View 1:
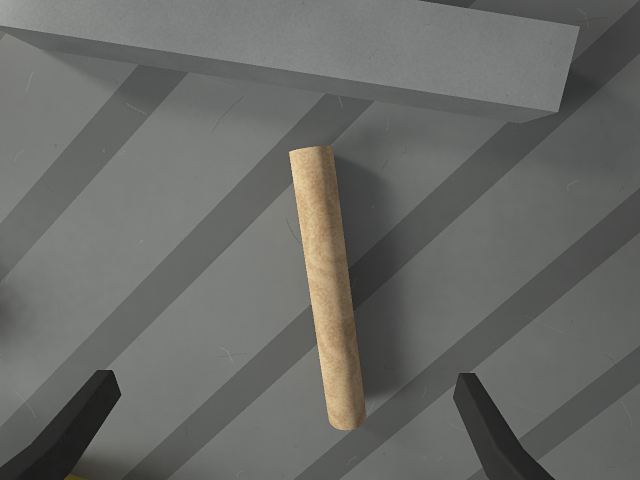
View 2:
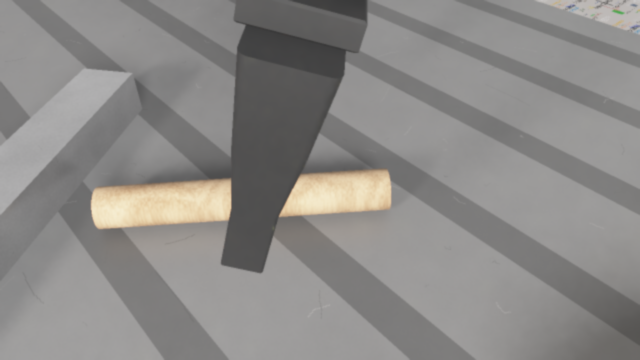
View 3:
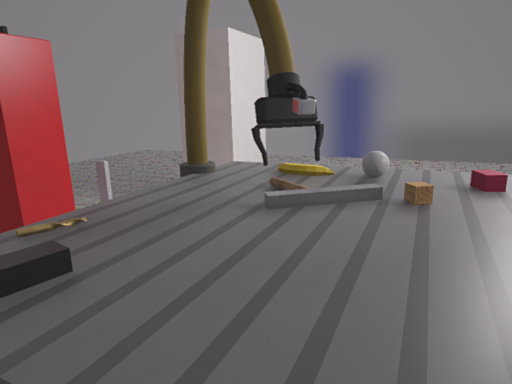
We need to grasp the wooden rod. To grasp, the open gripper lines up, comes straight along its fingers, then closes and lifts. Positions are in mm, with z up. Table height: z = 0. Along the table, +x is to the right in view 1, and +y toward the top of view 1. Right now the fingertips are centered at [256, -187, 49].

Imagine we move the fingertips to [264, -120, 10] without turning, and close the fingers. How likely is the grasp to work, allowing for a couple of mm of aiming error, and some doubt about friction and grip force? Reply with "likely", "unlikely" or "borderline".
borderline

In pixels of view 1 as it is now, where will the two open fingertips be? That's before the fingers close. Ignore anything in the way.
[183, 166] and [449, 168]

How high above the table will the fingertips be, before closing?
10 mm

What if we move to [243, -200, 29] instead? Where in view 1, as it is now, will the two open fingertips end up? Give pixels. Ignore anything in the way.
[120, 382] and [397, 385]

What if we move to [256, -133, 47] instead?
[102, 208] and [465, 211]

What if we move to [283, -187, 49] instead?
[206, 383] and [544, 386]

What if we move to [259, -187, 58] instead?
[112, 400] and [479, 403]
